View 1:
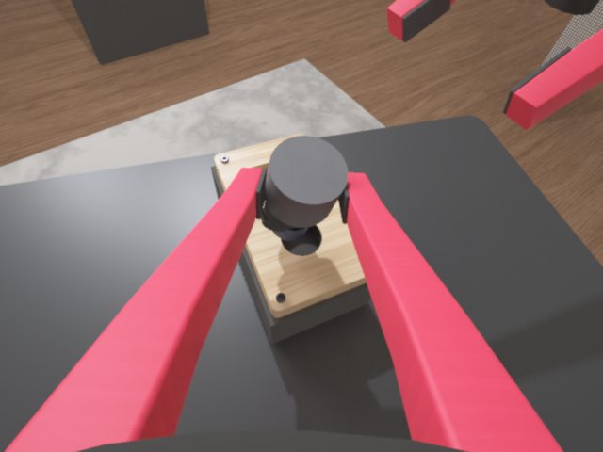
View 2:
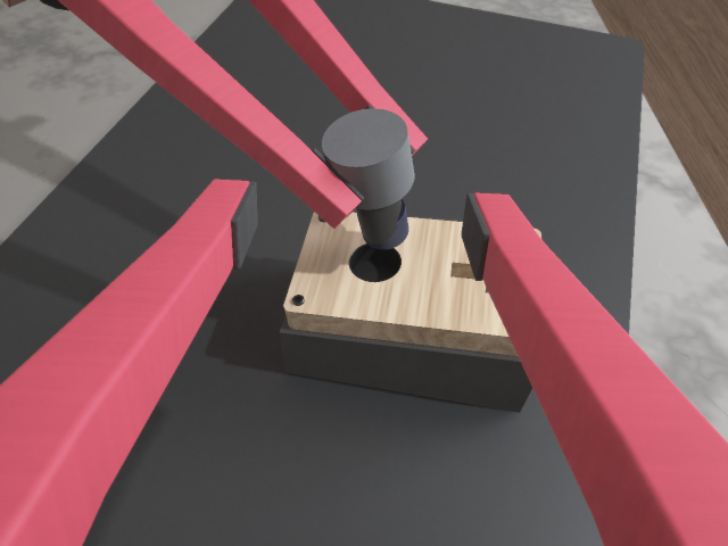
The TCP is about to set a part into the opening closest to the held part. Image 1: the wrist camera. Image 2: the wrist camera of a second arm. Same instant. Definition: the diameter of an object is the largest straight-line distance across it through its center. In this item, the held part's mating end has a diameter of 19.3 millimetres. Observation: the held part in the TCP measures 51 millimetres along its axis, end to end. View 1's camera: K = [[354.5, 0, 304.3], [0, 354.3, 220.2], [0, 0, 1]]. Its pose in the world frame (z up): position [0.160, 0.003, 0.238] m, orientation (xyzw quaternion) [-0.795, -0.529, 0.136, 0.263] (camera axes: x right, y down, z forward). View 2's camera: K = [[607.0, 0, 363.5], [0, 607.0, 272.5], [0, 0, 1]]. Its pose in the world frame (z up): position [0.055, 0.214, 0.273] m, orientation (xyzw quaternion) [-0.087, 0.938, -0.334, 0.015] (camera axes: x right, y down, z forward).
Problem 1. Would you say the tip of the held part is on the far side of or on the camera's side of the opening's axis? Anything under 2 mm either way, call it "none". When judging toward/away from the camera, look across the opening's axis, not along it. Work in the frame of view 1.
none

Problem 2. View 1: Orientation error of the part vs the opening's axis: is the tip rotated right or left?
left

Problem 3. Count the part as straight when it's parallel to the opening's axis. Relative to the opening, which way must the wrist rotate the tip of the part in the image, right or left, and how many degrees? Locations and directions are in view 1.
Right, 6 degrees

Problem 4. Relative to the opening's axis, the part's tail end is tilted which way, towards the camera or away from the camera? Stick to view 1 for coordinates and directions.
towards

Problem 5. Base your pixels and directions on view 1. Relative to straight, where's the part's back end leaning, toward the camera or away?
It's leaning toward the camera.
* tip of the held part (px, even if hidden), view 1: [288, 223]
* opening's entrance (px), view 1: [301, 236]
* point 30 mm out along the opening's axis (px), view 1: [307, 206]
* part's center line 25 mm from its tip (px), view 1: [297, 200]
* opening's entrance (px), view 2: [375, 261]
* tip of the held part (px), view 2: [386, 232]
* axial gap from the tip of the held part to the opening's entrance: 11.5 mm
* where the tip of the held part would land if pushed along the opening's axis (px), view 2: [386, 251]
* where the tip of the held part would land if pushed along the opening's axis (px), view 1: [287, 234]

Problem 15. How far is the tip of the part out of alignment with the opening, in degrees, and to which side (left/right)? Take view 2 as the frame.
7 degrees, right

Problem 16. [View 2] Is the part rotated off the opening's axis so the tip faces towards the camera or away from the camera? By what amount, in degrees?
2° away

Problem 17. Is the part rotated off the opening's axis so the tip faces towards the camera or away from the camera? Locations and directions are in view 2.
away
